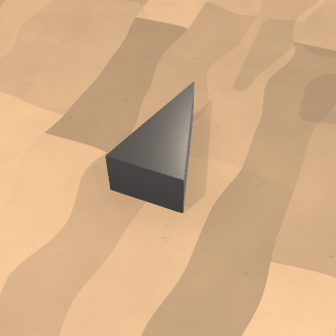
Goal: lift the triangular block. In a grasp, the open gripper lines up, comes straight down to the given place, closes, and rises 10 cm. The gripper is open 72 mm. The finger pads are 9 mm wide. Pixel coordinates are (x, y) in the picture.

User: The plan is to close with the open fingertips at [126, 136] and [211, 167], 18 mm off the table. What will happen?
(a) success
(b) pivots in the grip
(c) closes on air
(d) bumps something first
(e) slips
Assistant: a
